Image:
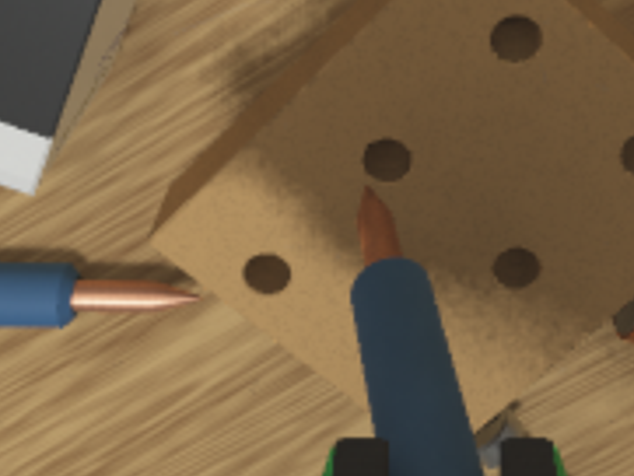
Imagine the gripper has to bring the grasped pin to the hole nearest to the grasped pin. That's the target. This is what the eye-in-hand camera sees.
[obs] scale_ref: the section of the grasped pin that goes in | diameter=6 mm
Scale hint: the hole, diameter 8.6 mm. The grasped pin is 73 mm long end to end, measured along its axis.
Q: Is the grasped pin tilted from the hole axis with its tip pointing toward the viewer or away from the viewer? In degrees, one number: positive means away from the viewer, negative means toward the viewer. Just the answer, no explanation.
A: -2
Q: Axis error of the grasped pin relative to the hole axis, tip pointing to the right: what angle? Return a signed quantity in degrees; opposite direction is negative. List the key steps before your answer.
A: Tip at (367, 187)
50 mm back along its center line: (419, 418)
If it were straight, that would be at (346, 406)
The difference has a component of 74.5 px to the right
At about 8.01 px/mm, that's 74.5 / 8.01 = 9.3 mm
Its tail end leans asin(9.3 / 50) = 11° that way, so its tip points to the left
=> -11
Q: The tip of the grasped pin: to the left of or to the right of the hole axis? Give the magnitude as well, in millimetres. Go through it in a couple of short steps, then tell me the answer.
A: Tip at (367, 187), hole at (387, 161)
Gap along the axis ≈ 8.6 mm
Pushed straight in, it lands at (369, 160)
Its miss has a component of 17.5 px to the left
Scale that way ≈ 5.73 px/mm
Offset = 17.5 / 5.73 = 3.1 mm
=> 3.1 mm left
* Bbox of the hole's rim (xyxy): [362, 139, 411, 183]
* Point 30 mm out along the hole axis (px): (380, 267)
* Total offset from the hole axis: 3.1 mm
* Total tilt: 11°
